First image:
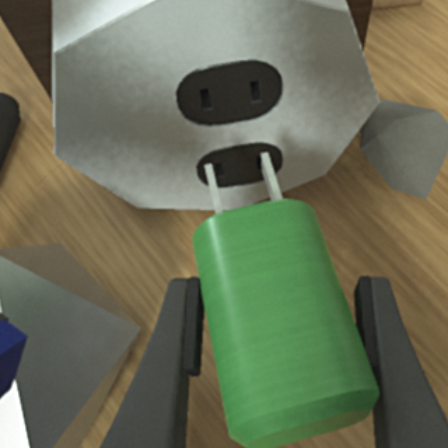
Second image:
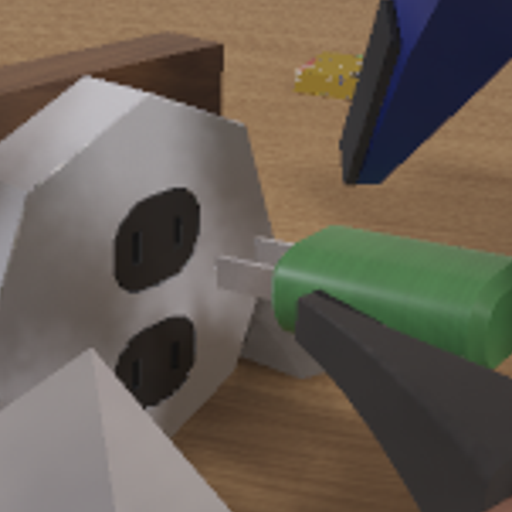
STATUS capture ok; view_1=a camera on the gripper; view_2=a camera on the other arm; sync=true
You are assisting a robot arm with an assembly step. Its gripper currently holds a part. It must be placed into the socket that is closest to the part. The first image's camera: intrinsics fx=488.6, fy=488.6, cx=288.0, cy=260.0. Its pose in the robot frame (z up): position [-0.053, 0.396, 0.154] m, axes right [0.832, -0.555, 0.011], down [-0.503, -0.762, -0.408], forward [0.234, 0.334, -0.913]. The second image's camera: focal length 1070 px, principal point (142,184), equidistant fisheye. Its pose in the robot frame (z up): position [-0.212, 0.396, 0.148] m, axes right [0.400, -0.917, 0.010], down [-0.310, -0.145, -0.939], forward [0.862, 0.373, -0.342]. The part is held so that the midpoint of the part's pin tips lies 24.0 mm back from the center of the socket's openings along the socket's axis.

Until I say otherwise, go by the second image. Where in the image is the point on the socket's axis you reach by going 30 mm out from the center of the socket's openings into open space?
(266,283)
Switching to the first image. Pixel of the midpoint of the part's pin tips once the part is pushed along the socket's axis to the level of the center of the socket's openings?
(220,87)
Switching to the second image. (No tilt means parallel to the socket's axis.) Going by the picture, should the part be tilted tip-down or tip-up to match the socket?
tip-up
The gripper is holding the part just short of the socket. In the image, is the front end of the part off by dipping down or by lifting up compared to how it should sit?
down
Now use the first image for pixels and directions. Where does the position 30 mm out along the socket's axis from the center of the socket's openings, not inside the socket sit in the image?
(252,195)
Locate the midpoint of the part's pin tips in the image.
(237,167)
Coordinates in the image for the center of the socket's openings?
(230,96)
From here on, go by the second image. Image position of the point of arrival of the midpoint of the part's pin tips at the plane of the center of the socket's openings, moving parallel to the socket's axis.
(151,228)
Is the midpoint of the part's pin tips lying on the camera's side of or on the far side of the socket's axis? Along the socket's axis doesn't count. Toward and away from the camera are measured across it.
Camera's side
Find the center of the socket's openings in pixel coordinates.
(158,240)
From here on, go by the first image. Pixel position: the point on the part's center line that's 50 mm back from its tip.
(294,376)
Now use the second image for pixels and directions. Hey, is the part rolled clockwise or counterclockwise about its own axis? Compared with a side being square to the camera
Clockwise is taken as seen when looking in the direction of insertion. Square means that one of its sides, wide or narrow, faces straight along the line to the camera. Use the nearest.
Counterclockwise
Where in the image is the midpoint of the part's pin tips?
(237,261)
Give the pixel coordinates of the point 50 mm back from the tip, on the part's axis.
(463,310)
